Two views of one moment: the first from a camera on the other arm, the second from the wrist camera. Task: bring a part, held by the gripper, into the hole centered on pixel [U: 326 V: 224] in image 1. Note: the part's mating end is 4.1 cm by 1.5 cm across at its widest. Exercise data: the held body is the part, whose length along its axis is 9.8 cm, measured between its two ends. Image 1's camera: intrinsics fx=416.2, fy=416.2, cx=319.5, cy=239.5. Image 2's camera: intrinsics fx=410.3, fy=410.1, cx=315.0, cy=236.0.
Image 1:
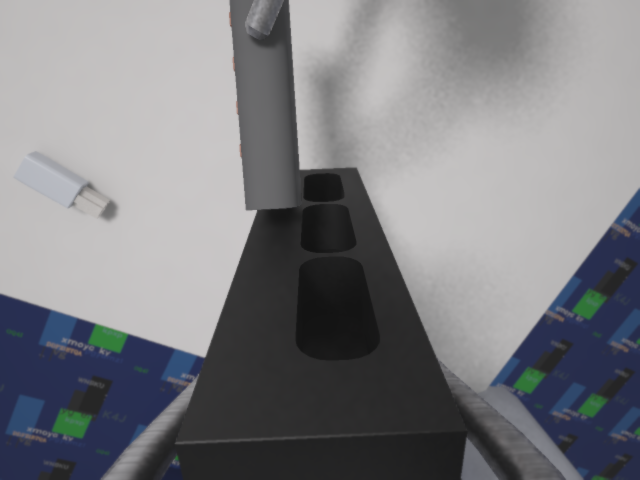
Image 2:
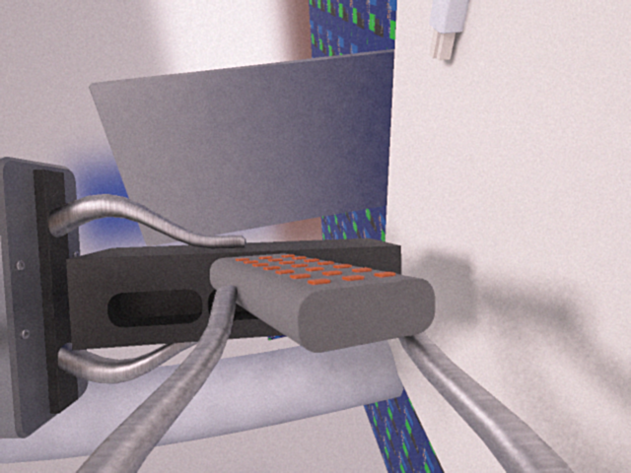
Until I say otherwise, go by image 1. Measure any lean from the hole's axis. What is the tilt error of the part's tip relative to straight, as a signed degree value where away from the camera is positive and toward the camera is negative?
-18°
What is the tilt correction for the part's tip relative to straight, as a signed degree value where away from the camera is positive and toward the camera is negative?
+18°
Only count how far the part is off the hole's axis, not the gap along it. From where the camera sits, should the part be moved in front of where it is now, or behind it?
in front
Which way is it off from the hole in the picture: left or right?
Left
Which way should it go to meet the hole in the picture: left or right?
Right
